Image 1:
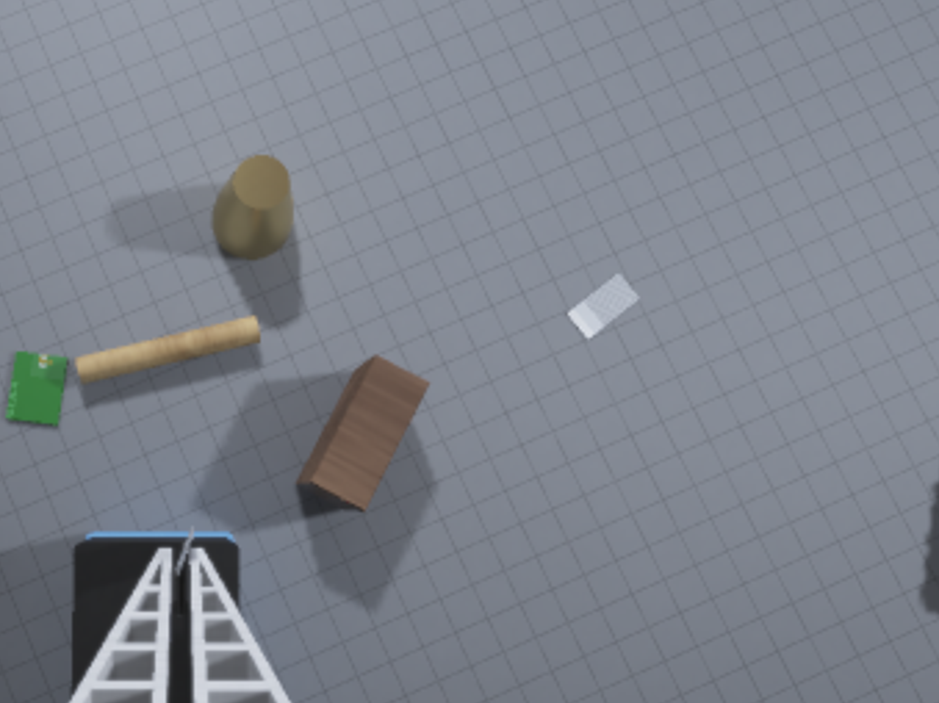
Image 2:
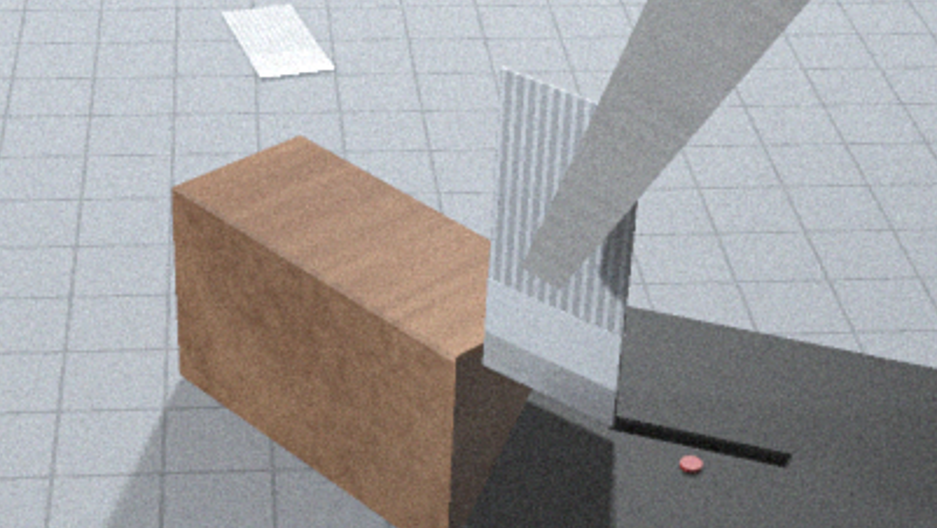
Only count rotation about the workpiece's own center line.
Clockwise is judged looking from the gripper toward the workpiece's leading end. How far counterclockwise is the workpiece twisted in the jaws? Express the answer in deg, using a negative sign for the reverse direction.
-20
